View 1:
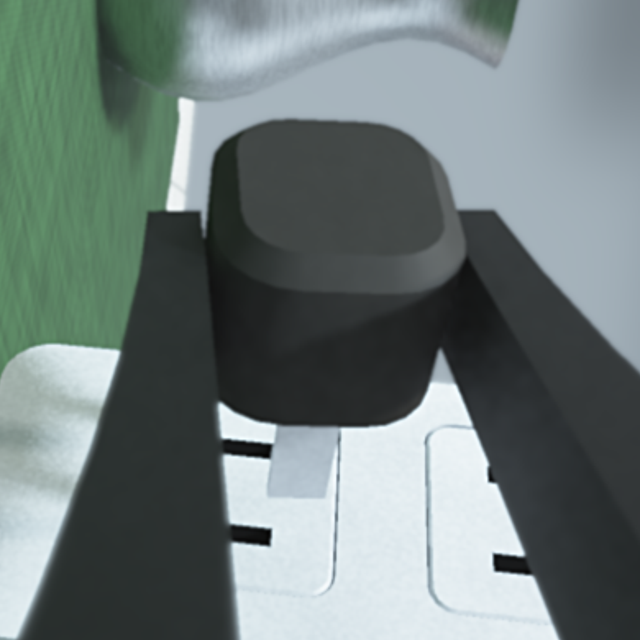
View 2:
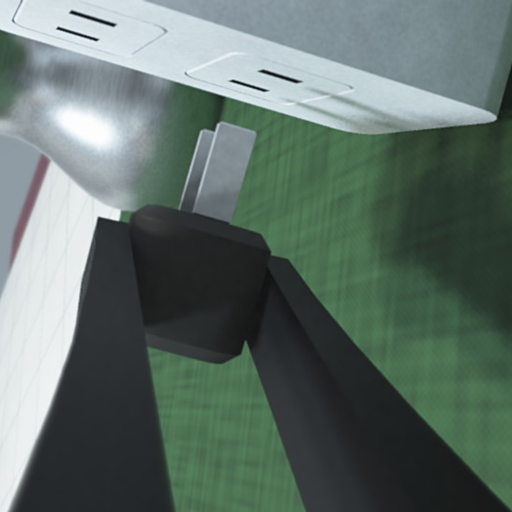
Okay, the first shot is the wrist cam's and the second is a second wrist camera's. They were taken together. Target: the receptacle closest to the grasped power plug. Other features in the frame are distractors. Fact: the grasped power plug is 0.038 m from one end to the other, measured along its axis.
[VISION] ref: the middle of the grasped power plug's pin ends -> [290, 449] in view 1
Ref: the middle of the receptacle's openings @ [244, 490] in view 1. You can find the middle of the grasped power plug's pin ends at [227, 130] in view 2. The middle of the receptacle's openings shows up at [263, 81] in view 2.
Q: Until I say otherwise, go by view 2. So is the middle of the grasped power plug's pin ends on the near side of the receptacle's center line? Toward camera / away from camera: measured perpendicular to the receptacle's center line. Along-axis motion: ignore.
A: yes

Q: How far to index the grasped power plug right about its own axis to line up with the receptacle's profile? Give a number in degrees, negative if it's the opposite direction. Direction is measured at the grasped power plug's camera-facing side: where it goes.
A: +8

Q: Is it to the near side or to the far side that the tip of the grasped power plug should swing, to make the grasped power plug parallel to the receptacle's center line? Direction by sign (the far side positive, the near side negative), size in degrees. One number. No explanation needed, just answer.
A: 0

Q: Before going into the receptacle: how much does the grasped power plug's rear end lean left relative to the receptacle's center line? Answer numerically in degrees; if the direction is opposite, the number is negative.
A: +2

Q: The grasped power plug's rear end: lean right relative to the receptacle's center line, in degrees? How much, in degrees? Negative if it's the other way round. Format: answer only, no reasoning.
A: -2
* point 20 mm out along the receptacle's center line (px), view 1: [254, 374]
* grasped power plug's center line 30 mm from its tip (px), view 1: [326, 248]
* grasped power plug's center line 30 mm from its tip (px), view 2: [179, 298]
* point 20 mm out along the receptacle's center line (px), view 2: [235, 194]
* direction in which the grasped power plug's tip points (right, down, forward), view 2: [0.27, -0.96, -0.06]
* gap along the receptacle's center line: 10 mm
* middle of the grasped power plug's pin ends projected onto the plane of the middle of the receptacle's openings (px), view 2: [242, 72]
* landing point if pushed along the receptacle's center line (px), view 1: [284, 505]

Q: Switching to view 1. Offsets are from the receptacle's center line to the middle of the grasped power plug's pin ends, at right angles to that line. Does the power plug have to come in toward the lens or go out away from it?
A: out

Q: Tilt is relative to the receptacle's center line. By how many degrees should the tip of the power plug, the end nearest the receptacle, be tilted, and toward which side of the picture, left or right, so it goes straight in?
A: 2° to the right
